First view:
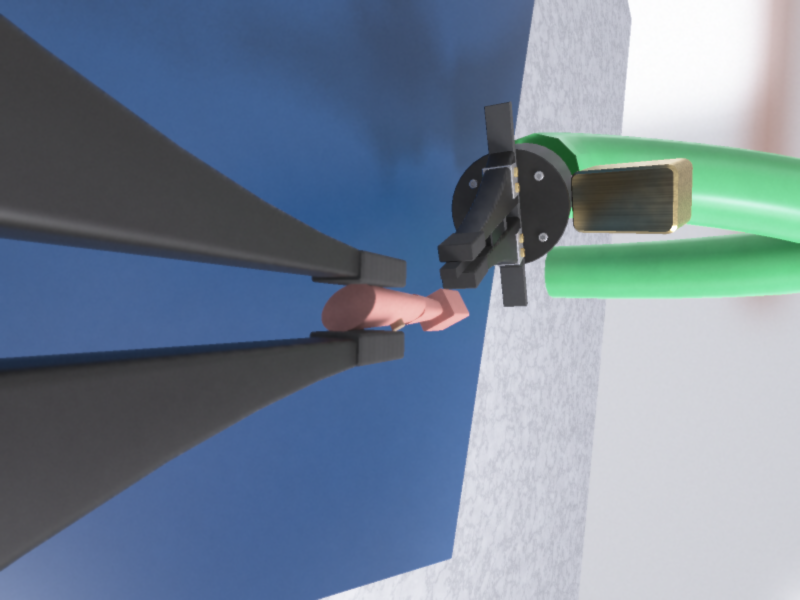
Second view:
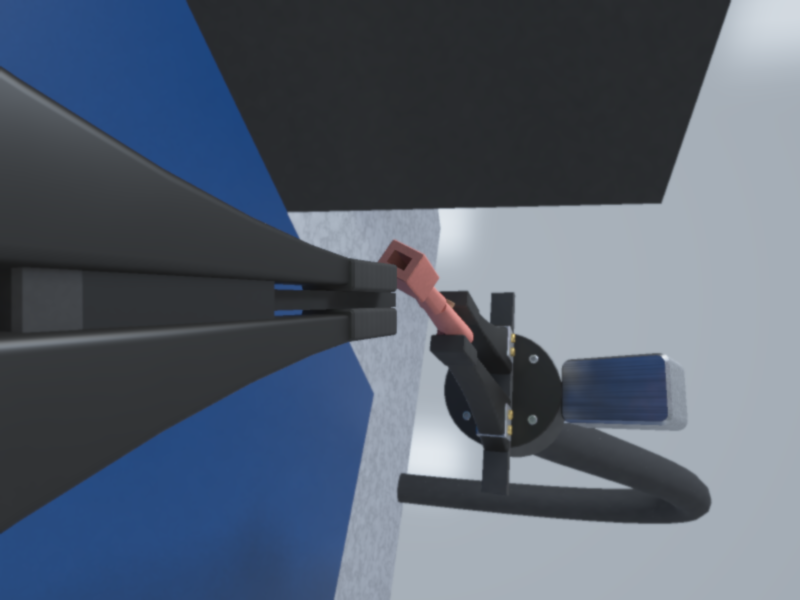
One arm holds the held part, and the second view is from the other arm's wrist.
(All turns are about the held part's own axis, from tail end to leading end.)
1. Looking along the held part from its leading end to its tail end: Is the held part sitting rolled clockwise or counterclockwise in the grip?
clockwise
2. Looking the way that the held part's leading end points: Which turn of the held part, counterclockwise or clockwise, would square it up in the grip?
clockwise
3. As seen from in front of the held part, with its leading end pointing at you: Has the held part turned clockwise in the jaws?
yes
